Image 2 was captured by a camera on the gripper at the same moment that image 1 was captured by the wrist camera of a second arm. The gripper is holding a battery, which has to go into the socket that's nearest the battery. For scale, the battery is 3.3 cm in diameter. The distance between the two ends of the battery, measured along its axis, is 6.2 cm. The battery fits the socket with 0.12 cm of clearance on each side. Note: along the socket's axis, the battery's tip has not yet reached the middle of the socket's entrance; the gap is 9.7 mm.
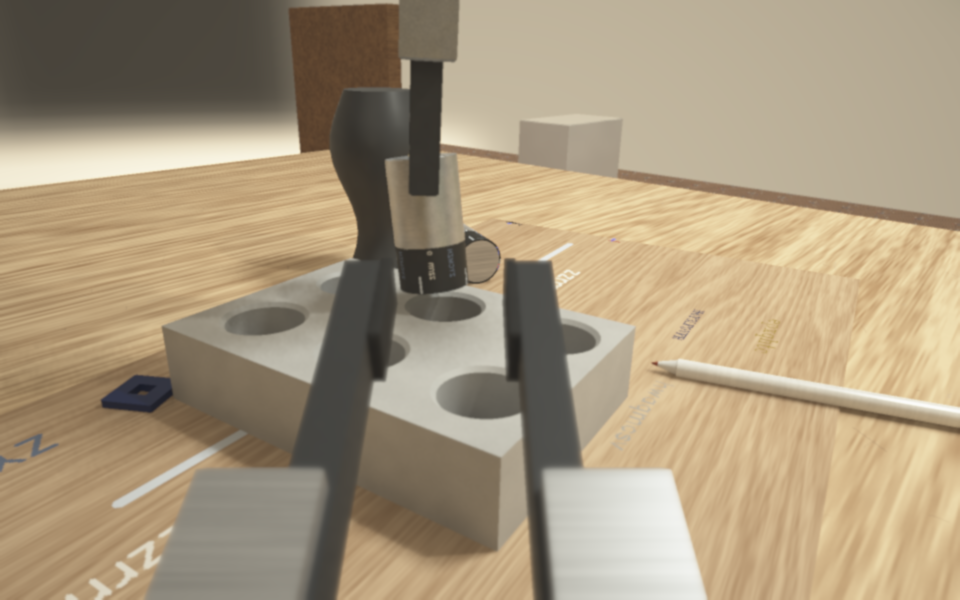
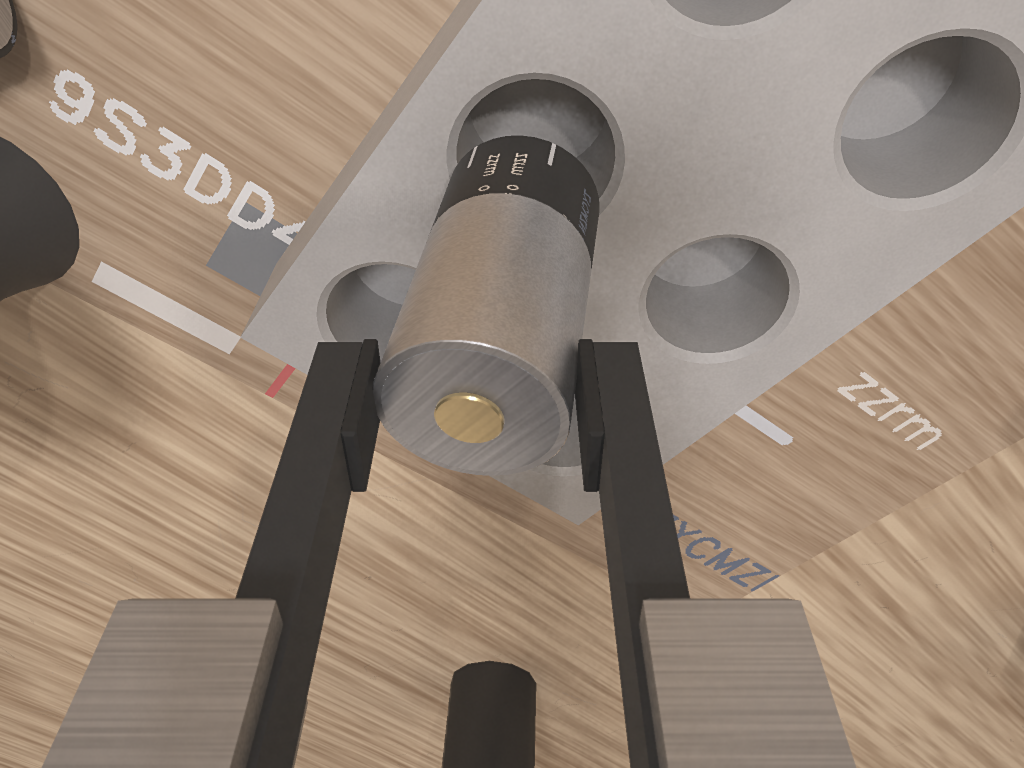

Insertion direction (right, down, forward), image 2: [0.04, -0.66, 0.75]
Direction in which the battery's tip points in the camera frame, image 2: [0.15, -0.72, 0.68]
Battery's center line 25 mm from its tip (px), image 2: (504, 277)
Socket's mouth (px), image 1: (445, 305)
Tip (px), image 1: (434, 285)
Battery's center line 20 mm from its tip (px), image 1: (430, 244)

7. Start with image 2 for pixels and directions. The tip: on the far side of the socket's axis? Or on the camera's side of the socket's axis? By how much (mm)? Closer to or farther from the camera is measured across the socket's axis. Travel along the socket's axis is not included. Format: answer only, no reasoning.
5 mm to the far side
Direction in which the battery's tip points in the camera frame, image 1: [0.08, 0.96, 0.26]
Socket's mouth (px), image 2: (535, 162)
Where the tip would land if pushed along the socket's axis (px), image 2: (524, 183)
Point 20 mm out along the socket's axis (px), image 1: (445, 266)
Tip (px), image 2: (523, 204)

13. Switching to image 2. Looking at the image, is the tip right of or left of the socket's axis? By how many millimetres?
2 mm left
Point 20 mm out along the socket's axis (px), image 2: (533, 207)

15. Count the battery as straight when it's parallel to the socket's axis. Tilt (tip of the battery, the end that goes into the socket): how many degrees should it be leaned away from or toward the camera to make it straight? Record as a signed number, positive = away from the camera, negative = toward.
6°

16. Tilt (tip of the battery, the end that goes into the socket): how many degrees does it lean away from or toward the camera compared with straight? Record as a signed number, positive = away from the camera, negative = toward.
-6°

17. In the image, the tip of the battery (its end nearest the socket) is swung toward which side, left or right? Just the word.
right

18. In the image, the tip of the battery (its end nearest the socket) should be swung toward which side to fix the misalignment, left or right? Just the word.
left
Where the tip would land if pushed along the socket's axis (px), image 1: (434, 304)

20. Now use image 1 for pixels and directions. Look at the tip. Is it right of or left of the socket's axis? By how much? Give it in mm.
5 mm left
